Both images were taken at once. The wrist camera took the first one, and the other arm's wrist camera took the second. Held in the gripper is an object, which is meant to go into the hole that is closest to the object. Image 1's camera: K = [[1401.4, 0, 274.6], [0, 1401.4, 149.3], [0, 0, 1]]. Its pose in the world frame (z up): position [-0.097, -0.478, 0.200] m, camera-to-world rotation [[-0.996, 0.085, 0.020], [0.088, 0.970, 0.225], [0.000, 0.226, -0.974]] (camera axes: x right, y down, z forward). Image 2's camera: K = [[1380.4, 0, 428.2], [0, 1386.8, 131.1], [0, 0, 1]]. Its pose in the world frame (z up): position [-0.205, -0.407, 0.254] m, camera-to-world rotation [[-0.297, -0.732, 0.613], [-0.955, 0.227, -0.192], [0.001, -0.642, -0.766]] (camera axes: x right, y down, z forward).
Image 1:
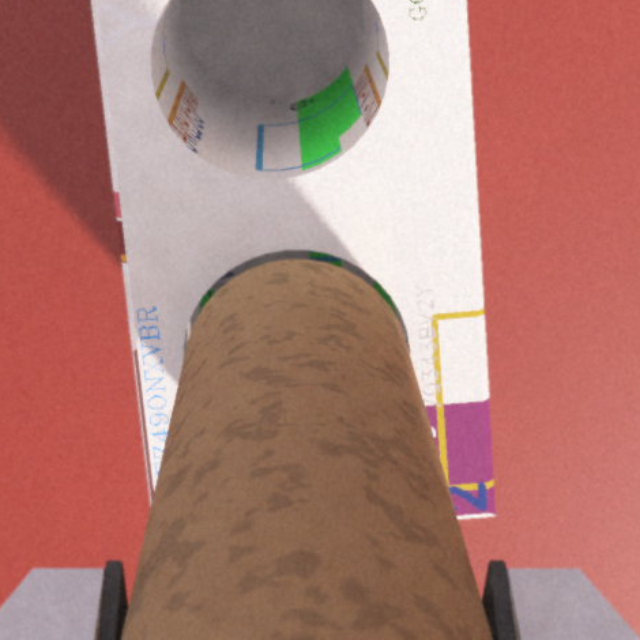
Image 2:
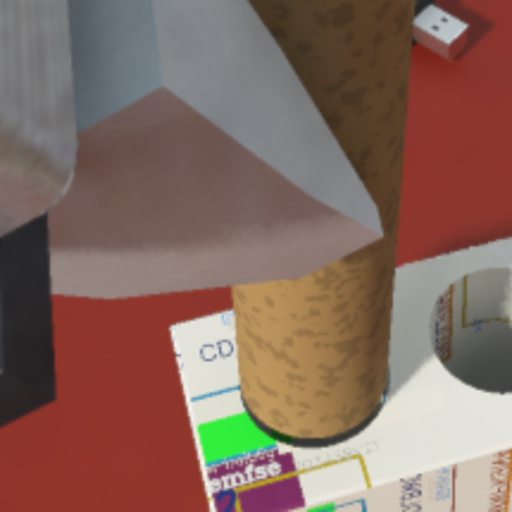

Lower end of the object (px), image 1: (296, 368)
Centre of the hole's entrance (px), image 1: (296, 358)
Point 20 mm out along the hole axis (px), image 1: (299, 440)
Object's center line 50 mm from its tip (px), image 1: (304, 601)
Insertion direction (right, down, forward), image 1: [0.00, -0.23, 0.97]
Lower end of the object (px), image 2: (313, 371)
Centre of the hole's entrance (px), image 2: (315, 379)
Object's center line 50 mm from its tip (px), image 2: (313, 168)
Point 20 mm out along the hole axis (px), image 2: (306, 310)
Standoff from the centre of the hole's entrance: 2.5 mm
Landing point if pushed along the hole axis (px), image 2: (314, 379)
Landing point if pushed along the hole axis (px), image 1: (296, 359)

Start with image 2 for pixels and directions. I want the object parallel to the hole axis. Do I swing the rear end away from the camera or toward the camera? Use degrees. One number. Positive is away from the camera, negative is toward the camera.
-1

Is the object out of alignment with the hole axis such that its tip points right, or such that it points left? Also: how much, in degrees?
Left, 4°

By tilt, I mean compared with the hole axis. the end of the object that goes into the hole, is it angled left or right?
left

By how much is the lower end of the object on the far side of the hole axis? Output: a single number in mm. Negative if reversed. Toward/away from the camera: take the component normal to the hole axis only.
0.0

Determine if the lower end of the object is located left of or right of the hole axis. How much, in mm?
Left, 0.1 mm
